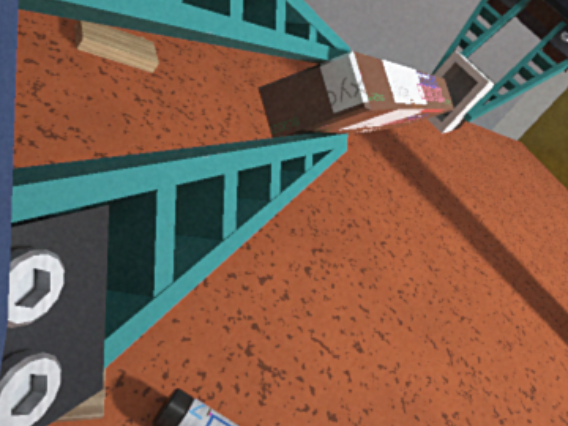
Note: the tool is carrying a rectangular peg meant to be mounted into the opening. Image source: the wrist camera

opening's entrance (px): (448, 92)
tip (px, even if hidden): (422, 103)
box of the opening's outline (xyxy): [419, 61, 478, 122]
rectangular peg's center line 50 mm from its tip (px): (379, 101)
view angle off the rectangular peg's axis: 14.0 degrees
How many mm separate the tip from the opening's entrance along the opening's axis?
Can't tell exactly when looking along the axis: roughly 26 to 48 mm. A look from the side would settle it.
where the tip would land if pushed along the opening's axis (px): (437, 103)
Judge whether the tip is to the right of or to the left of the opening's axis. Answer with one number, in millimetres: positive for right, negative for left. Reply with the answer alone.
-5
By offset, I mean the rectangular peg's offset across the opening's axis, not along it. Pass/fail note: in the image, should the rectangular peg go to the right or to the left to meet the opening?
To the right
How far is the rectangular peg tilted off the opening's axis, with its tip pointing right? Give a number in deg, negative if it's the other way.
0.6
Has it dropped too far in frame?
Yes
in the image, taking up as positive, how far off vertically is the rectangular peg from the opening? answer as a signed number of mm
-5 mm
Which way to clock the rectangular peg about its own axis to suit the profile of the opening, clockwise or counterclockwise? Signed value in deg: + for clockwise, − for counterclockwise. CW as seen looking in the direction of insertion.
-28.8
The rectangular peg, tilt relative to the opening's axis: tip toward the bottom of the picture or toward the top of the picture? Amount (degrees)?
down, 0.4 degrees
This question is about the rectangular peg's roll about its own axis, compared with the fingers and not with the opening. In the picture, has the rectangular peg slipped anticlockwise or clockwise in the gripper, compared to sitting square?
anticlockwise
